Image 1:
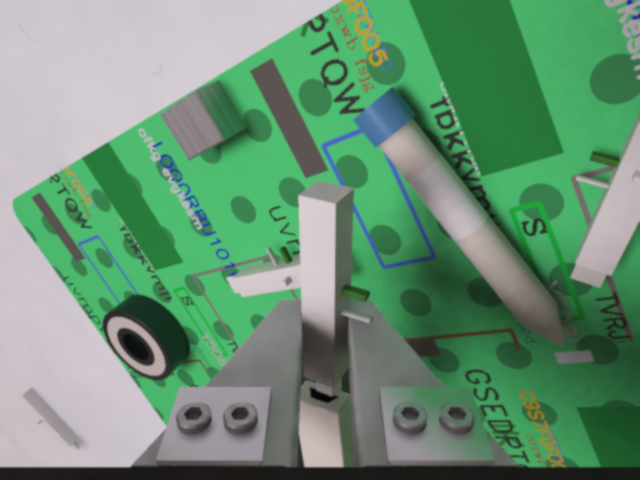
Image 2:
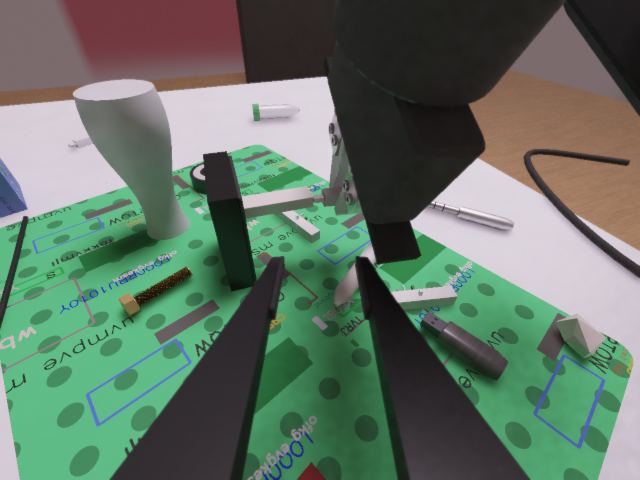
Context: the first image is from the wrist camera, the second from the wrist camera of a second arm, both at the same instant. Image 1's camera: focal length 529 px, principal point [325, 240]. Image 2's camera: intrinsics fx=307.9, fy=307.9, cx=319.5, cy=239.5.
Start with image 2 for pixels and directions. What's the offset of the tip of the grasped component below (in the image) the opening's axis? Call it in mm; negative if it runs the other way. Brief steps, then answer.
Leading end at [312, 198], opening at [310, 196]
Gap along the axis ≈ 1.3 mm
Pushed straight in, it lands at [311, 198]
Its miss has a component of 2.3 px toward the bottom of the picture
Scale that way ≈ 1.6 px/mm
Offset = 2.3 / 1.6 = 1.4 mm
Final answer: 1.4

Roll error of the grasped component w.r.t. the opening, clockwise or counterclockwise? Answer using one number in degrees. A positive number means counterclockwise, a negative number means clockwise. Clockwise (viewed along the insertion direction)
0

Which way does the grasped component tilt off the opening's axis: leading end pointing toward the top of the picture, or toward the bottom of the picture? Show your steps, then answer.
Leading end at [312, 198]
10 mm back along its center line: [328, 197]
If it were straight, that would be at [327, 195]
The difference has a component of 1.4 px toward the bottom of the picture
At about 1.58 px/mm, that's 1.4 / 1.58 = 0.9 mm
Its rear end leans asin(0.9 / 10) = 5° that way, so its leading end points toward the top of the picture
Final answer: Up

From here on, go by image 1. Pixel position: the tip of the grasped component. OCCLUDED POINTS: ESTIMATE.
[326, 390]

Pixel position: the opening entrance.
[321, 396]

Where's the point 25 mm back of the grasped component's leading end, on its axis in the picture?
[326, 313]

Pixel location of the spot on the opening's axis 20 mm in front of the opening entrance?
[314, 337]

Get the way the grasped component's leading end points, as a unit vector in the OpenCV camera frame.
[0.00, 0.87, 0.50]

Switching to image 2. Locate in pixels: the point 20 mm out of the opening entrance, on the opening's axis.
[340, 191]

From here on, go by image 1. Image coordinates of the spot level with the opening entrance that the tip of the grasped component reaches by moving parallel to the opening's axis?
[326, 393]
